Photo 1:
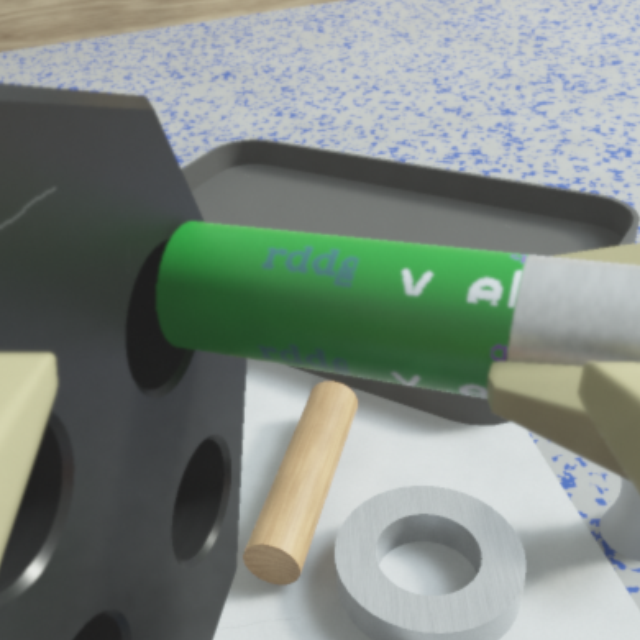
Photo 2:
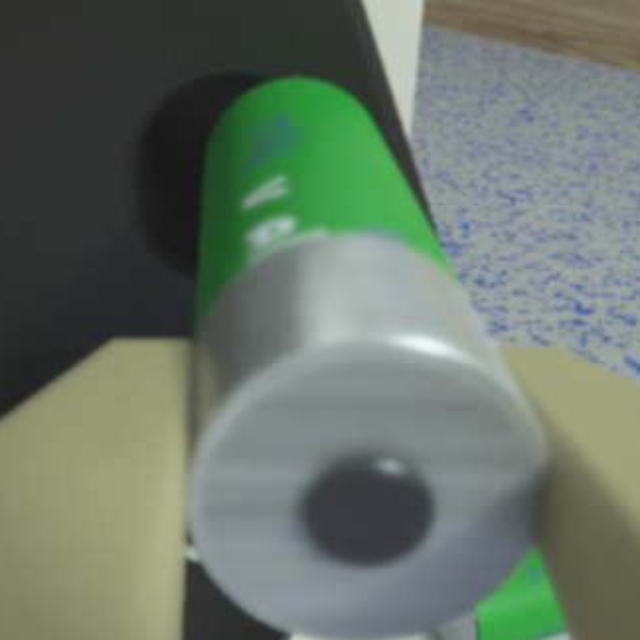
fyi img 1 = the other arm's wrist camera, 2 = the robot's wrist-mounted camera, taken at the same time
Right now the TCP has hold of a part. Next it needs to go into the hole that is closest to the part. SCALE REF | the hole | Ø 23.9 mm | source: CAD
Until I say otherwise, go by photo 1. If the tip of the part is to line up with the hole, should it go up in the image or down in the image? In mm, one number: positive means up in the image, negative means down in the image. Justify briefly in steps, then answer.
Leading end at (185, 284), hole at (167, 319)
Gap along the axis ≈ 0.2 mm
Pushed straight in, it lands at (184, 284)
Its miss has a component of 36.6 px up in the image
Scale that way ≈ 6.06 px/mm
Offset = 36.6 / 6.06 = 6.0 mm
So: -6.0
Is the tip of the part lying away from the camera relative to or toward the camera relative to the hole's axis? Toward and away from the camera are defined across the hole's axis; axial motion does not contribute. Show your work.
Photo 1: leading end at (185, 284), hole at (167, 319)
Photo 2: leading end at (293, 167), hole at (232, 184)
Let g be the gap along the axis, d the offset away from photo 1's camera, and s the offset downward in photo 1
s ≈ -6.0 mm
In photo 1 it looks 2.1 mm out along the axis: 0.89 g + 0.46 d + 0.01 s = 2.1
In photo 2 it looks 7.3 mm across the axis (right is positive): 0.78 d - 0.63 s = 7.3
Solving: g = 0.1 mm, d = 4.5 mm
So: away
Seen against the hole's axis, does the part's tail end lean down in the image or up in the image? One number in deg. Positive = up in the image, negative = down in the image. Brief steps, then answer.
Leading end at (185, 284)
50 mm back along its center line: (494, 325)
If it were straight, that would be at (494, 325)
The difference has a component of 0.0 px down in the image
At about 6.98 px/mm, that's 0.0 / 6.98 = 0.0 mm
Its tail end leans asin(0.0 / 50) = 0° that way
So: 0
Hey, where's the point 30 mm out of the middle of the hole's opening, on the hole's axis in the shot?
(344, 346)
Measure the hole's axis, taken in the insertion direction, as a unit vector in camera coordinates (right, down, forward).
[-0.91, -0.15, 0.39]
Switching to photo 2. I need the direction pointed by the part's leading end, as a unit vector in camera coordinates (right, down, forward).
[0.00, -0.43, 0.90]
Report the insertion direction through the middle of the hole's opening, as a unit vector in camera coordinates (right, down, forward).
[0.00, -0.43, 0.90]
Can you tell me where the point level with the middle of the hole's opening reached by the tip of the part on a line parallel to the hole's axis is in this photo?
(293, 167)
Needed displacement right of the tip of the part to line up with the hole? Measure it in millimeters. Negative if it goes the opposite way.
-7.4
